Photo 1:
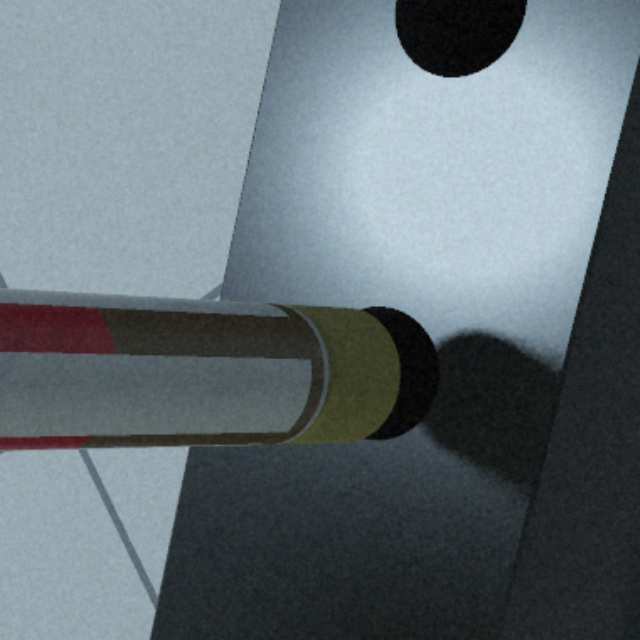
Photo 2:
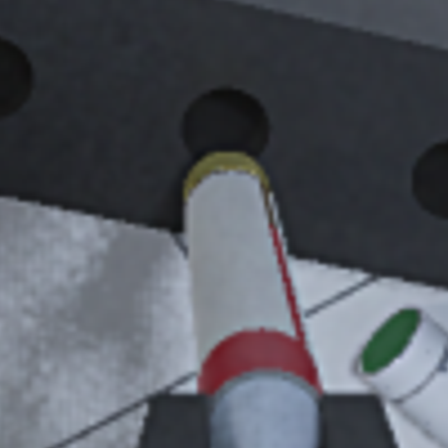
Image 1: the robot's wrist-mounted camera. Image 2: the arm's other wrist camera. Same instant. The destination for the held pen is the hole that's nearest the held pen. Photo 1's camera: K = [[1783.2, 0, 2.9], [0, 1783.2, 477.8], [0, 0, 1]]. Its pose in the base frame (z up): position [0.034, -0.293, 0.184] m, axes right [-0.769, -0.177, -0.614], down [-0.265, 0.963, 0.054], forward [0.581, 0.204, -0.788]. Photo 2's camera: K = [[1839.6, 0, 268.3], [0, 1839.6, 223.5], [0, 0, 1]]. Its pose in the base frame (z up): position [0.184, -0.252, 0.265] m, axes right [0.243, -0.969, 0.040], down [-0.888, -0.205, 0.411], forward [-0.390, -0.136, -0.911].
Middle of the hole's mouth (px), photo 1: (376, 373)
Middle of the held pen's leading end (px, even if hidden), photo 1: (351, 375)
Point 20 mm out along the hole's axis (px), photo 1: (259, 375)
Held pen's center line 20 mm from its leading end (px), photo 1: (181, 372)
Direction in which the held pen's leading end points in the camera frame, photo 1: [0.74, -0.03, 0.67]
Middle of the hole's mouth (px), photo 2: (225, 129)
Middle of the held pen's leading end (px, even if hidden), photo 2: (226, 191)
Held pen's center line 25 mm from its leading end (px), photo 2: (235, 243)
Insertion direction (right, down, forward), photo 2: [-0.04, -0.41, 0.91]
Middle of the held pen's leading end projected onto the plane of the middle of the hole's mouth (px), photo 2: (225, 155)
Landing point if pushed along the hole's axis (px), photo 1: (416, 374)
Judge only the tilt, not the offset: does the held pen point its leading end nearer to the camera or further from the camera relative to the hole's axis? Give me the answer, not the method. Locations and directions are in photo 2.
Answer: Further
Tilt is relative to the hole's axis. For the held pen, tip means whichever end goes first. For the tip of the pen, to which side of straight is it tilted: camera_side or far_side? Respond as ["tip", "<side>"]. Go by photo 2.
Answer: ["tip", "far_side"]
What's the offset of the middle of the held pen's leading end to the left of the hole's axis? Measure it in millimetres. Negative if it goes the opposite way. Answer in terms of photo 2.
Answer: 0
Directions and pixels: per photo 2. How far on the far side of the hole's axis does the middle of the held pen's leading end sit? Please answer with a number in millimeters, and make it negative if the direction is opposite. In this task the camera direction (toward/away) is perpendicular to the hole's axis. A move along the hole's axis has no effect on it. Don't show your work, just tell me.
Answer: 4
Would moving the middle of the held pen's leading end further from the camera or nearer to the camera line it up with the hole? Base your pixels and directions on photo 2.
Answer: Nearer
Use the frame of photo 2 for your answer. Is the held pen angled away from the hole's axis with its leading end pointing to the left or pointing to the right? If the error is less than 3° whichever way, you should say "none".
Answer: none
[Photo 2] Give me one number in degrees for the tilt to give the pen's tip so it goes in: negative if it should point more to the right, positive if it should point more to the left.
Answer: -2°
